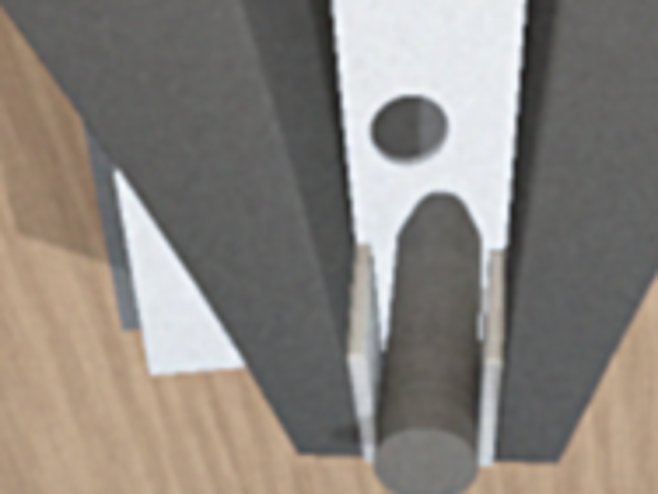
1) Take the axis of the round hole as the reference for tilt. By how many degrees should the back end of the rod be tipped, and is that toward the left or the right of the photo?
11°, toward the right.
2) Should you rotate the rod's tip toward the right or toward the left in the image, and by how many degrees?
Toward the left, 11°
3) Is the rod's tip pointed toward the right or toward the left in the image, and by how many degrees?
Toward the right, 11°
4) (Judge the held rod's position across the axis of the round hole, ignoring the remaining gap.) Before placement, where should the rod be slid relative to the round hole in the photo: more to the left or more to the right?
It should be slid more to the left.
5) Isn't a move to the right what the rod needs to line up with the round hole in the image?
No
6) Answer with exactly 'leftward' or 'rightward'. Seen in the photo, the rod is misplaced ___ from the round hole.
rightward
